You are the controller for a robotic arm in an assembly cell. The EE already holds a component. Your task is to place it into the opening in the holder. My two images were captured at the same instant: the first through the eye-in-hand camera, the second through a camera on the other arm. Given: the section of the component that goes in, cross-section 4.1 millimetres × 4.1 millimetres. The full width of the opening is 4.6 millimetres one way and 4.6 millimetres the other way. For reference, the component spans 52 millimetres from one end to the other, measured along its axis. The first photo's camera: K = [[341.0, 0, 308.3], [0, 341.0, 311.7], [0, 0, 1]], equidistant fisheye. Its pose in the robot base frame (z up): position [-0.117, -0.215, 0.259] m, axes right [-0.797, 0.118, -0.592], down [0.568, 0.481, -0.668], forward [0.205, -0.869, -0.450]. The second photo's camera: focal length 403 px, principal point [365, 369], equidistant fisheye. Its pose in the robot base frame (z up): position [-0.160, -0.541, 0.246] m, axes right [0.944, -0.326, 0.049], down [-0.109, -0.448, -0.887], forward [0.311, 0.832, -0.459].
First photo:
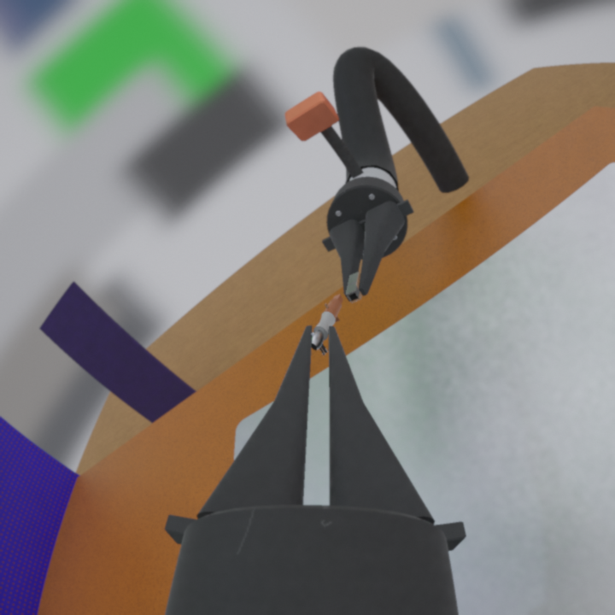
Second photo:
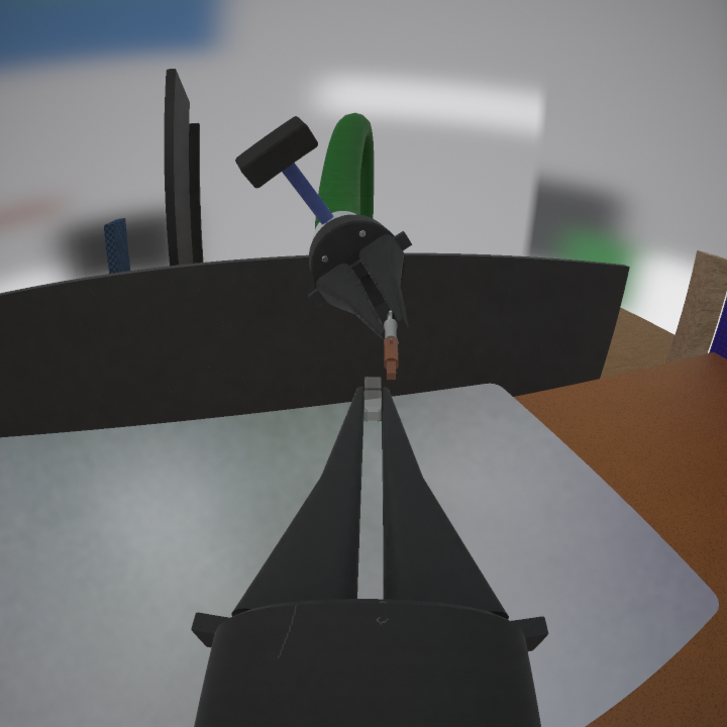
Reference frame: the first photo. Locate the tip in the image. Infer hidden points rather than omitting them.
[338, 297]
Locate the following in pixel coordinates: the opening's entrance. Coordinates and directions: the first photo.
[353, 296]
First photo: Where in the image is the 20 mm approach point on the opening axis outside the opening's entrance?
[349, 317]
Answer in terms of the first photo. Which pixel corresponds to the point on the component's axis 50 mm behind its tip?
[315, 344]
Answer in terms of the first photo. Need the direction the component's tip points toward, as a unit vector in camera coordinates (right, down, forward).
[0.30, -0.48, 0.82]
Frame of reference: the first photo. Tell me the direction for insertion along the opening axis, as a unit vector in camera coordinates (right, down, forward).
[0.21, -0.59, 0.78]
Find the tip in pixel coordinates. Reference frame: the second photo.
[391, 376]
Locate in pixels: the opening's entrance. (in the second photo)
[372, 383]
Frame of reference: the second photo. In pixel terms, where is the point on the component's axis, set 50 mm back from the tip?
[390, 315]
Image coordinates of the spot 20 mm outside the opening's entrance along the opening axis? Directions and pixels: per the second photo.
[373, 360]
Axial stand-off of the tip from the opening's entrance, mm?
0.5 mm
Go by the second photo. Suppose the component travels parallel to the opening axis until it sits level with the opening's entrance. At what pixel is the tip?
[391, 376]
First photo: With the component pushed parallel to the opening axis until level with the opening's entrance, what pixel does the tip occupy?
[339, 297]
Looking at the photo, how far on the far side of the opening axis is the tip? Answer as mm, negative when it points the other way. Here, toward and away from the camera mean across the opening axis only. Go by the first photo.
+2.6
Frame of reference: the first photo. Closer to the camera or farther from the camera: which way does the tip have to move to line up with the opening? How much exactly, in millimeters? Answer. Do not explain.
Closer, 2.6 mm
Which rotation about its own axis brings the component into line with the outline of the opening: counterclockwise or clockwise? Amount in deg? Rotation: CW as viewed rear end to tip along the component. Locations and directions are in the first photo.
Unclear from this view: probably between 3.0° clockwise and 26.0° counterclockwise. A closer look or another angle would help.
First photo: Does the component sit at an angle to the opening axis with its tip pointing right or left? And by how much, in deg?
Right, 6.5°
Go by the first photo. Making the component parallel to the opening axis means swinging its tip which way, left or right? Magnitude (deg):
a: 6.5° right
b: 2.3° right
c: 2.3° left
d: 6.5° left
d
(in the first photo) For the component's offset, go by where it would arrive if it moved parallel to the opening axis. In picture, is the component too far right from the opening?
No
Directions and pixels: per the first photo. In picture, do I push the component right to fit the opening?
Yes
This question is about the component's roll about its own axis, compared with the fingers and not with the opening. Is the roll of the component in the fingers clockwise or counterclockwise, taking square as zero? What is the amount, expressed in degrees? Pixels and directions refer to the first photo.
Can't tell exactly from this view: somewhere between 13.0° counterclockwise and 43.0° counterclockwise. I'd look again from closer, or from another side.
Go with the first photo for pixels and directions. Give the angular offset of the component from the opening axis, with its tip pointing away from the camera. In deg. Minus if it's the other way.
+6.0
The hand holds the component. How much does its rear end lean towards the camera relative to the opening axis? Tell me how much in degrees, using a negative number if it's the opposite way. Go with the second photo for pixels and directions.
+8.7
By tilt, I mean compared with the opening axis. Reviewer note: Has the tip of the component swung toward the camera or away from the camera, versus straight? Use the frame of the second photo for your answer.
The tip has swung 8.7° away from the camera.
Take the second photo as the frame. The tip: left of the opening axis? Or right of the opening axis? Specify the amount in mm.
Right, 8.4 mm
